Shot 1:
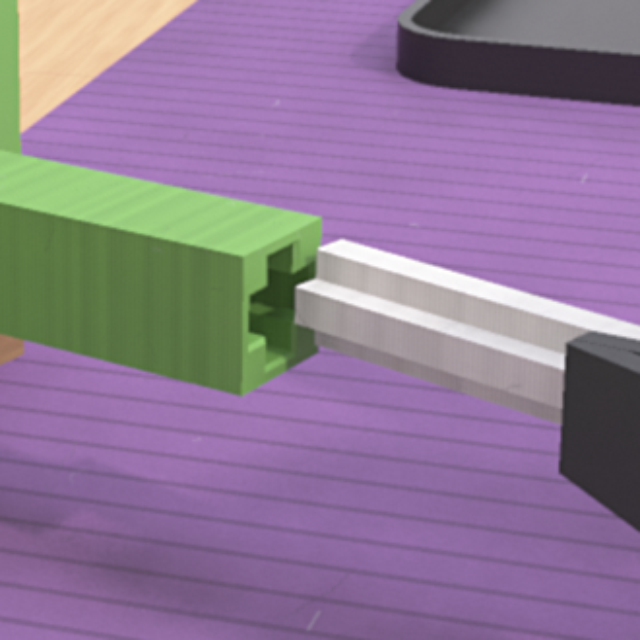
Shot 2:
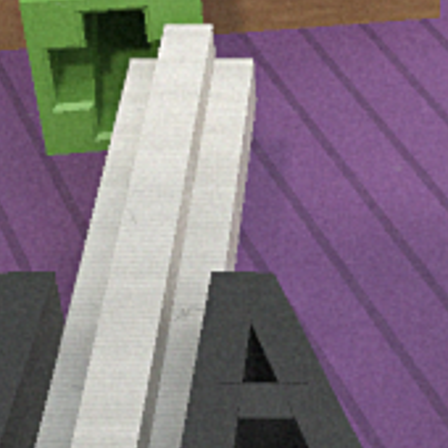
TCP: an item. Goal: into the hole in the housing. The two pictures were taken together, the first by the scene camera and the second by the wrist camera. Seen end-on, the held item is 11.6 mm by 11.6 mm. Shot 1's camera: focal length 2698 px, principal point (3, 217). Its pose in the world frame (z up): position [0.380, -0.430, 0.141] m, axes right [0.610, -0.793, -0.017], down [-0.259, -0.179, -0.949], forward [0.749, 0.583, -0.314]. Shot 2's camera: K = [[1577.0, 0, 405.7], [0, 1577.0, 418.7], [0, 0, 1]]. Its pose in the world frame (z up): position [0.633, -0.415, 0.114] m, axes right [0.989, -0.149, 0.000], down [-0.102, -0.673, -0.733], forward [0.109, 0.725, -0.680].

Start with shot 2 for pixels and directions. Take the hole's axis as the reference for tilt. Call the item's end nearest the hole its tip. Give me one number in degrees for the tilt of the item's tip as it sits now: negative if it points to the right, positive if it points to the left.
-8.6°
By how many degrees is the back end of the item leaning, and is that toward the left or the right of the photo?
8.6°, toward the left.
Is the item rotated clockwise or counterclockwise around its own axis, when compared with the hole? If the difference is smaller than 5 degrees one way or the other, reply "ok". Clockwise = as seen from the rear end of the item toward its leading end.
ok
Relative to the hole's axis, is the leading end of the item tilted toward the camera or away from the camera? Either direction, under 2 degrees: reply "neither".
neither
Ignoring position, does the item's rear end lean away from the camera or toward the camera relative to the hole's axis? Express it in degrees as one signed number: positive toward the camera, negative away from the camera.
-0.6
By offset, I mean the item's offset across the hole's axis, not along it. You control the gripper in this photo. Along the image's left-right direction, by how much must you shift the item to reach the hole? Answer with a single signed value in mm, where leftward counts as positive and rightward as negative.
+6.9 mm
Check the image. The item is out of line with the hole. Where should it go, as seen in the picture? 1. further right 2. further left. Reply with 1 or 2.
2
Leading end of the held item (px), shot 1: (328, 292)
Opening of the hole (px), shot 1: (282, 305)
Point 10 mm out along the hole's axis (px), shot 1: (359, 323)
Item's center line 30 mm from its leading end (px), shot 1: (545, 359)
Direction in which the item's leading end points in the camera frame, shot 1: [-0.69, -0.22, 0.69]
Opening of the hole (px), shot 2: (121, 75)
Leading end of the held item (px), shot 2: (194, 79)
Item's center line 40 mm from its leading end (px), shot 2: (143, 353)
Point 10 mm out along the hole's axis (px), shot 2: (123, 131)
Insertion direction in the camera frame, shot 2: [-0.15, -0.67, 0.72]
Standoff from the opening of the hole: 0.19 cm
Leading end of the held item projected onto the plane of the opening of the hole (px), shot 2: (193, 69)
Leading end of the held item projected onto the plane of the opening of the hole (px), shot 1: (314, 289)
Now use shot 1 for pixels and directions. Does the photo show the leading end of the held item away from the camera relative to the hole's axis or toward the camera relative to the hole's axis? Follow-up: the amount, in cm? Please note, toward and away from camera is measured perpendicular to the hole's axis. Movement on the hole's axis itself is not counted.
Away, 0.64 cm
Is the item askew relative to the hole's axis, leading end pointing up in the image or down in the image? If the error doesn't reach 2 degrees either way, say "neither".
Up
